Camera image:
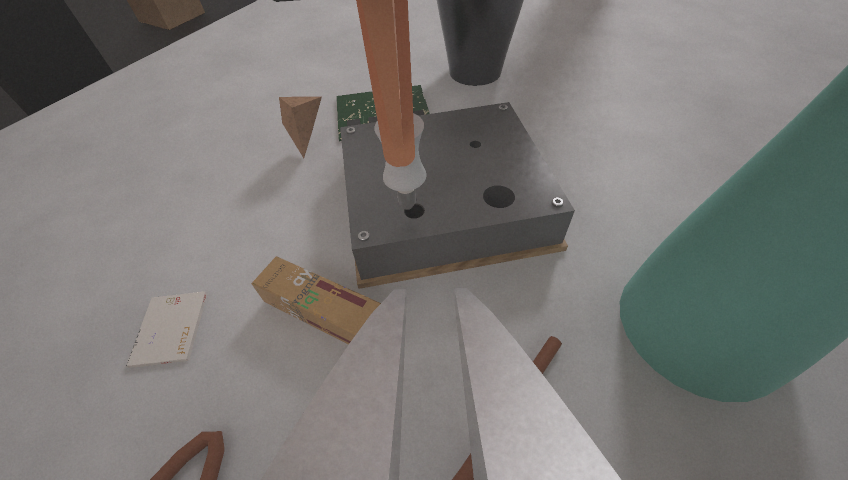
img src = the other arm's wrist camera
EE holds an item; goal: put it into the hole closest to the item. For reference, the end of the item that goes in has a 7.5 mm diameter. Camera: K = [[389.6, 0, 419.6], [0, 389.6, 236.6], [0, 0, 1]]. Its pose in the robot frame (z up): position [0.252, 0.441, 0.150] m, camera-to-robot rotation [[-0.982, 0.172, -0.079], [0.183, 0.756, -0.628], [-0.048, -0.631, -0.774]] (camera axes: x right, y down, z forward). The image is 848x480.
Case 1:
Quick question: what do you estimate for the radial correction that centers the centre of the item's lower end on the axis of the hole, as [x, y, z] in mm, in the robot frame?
[-2.8, -2.2, 0.0]

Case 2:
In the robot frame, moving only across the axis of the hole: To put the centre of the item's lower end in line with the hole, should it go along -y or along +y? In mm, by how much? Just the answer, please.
-y, 2.2 mm

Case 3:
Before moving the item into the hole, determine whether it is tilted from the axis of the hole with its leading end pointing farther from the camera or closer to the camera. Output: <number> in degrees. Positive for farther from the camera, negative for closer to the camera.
+2

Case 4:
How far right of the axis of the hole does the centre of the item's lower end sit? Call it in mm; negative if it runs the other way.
-2.5

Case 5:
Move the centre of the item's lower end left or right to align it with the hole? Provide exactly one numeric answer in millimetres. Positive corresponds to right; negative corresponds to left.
+2.5

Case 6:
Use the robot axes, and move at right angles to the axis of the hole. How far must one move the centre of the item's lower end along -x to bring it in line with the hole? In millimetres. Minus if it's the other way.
+2.8

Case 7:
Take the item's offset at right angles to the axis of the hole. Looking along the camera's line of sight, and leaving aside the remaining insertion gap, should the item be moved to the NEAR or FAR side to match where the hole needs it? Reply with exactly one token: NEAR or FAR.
FAR

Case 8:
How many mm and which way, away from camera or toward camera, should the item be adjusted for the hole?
2.5 mm away from the camera.
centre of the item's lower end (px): [407, 206]
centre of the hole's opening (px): [414, 210]
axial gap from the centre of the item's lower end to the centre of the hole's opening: 5.9 mm
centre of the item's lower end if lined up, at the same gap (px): [413, 201]
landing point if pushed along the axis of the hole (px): [408, 215]
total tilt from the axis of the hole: 2°
